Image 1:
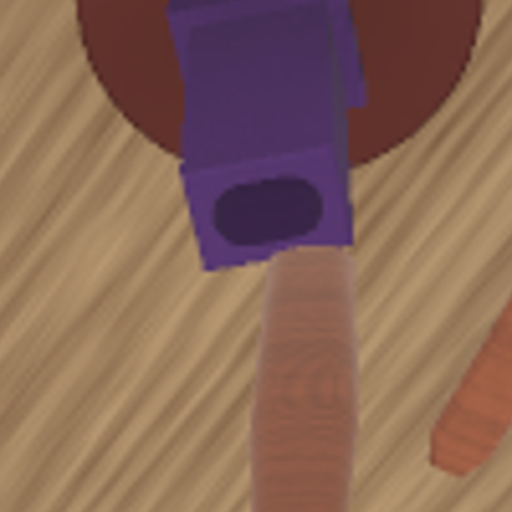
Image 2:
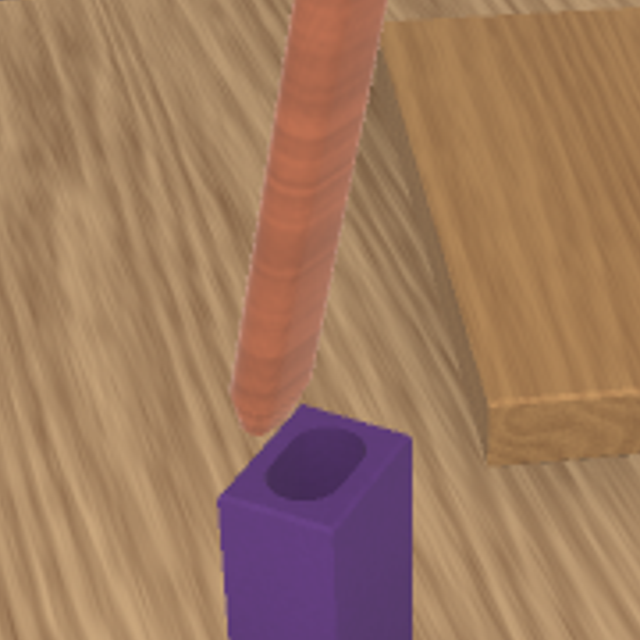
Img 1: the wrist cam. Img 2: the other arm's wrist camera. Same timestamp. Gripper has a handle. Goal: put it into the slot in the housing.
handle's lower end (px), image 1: [311, 259]
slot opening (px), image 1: [267, 211]
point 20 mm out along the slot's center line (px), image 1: [267, 312]
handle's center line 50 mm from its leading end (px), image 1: [303, 436]
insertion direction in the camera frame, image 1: [0.03, -0.54, 0.84]
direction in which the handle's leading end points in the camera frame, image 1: [0.07, -0.35, 0.93]
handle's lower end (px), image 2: [264, 417]
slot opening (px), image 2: [316, 463]
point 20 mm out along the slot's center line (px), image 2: [307, 262]
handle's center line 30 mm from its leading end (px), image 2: [320, 114]
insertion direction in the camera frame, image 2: [-0.03, 0.76, 0.65]
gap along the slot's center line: 6.4 mm
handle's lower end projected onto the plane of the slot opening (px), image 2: [268, 479]
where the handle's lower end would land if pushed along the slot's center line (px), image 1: [310, 227]
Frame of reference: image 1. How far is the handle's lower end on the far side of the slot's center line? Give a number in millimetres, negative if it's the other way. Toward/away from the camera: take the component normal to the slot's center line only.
1.9
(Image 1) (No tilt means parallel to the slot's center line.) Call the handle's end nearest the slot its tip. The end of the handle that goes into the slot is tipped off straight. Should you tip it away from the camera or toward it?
toward
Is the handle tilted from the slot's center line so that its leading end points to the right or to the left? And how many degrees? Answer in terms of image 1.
right, 1°
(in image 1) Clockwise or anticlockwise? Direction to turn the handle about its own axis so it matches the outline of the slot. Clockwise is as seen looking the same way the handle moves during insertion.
anticlockwise
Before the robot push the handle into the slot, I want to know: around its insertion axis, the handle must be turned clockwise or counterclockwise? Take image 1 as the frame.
Counterclockwise
